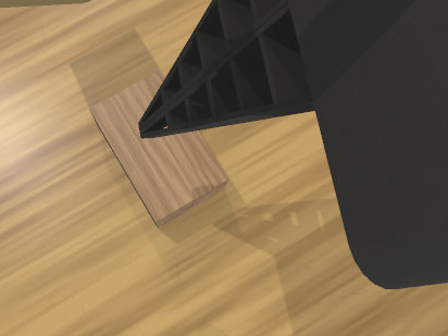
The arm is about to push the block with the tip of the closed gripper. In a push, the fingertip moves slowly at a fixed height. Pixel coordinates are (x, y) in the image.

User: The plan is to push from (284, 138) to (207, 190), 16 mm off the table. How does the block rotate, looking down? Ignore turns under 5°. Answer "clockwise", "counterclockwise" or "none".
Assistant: clockwise
